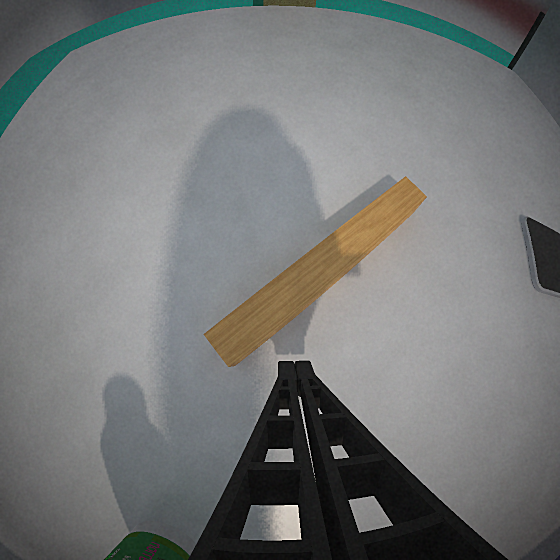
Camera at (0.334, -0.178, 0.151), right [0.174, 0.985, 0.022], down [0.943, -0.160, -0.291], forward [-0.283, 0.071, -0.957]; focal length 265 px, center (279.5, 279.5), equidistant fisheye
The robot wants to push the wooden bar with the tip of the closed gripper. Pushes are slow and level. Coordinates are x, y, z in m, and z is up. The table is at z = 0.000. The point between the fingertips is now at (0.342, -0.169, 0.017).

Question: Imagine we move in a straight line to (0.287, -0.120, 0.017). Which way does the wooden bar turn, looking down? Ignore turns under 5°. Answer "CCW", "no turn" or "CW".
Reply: no turn

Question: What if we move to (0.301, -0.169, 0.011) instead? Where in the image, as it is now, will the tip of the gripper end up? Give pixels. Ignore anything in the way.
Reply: (279, 293)

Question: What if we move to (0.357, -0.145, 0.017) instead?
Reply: (344, 388)
